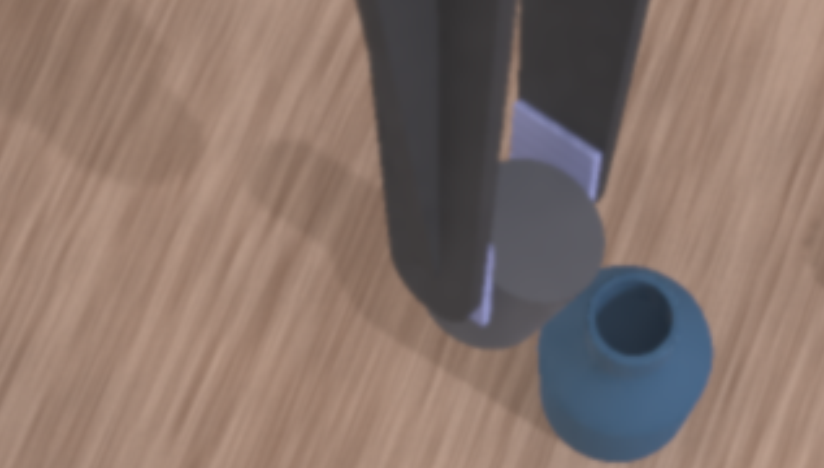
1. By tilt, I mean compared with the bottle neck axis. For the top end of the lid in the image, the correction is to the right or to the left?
left
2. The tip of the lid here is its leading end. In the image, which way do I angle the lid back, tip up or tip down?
Tip up
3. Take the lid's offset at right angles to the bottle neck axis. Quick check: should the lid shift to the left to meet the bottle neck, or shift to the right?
It should shift to the right.
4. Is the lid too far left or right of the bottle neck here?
left
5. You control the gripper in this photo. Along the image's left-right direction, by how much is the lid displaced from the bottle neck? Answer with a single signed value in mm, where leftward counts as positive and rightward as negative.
+20.3 mm
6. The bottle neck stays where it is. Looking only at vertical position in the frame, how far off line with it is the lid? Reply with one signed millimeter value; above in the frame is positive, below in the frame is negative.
+3.2 mm
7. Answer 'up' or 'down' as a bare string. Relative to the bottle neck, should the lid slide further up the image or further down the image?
down
